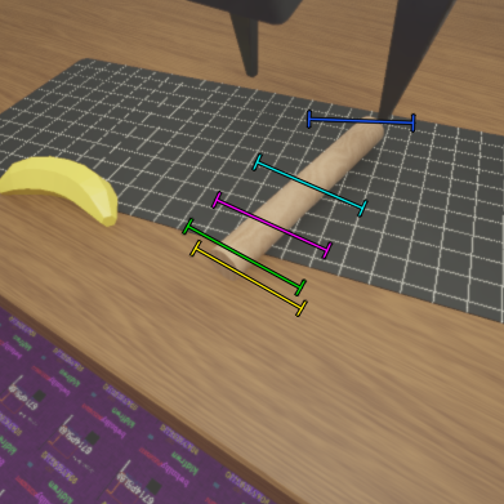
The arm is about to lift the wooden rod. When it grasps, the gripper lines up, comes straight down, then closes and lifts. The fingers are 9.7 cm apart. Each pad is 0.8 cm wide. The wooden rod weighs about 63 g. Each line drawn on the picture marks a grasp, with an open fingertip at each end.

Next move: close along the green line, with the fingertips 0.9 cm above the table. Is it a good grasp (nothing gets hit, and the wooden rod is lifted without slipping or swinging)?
Yes
